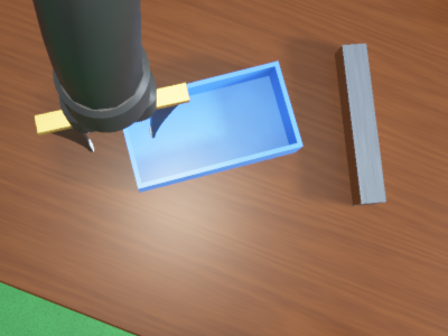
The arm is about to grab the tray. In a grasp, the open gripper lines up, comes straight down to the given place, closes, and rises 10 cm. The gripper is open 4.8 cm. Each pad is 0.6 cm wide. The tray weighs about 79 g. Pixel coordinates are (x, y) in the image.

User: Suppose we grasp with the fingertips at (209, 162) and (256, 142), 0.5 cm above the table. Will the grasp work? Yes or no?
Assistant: No
